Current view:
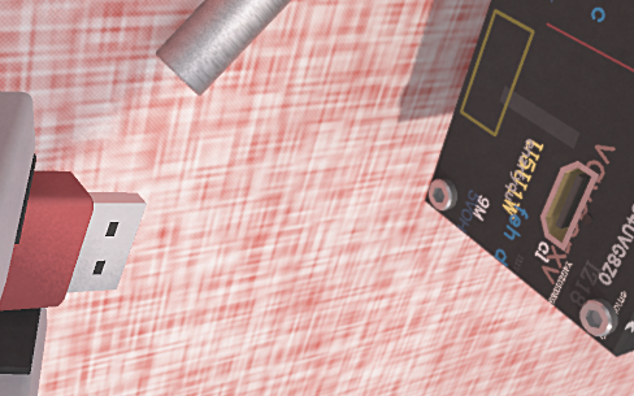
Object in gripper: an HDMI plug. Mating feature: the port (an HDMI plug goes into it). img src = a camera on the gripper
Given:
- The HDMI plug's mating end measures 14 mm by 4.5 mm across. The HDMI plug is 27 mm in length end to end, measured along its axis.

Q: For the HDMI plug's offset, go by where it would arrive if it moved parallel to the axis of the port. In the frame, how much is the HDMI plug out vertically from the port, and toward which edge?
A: 9.9 mm, toward the top edge
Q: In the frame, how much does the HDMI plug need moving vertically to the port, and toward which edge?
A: 9.9 mm, toward the bottom edge
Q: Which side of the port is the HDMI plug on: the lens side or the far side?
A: the lens side
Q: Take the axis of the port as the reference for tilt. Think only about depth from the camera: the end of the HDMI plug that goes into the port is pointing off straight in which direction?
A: Away from the camera
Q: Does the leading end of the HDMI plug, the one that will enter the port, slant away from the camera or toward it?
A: away
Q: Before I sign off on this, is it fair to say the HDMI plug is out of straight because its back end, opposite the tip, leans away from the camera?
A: No
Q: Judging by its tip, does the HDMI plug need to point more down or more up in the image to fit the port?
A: up
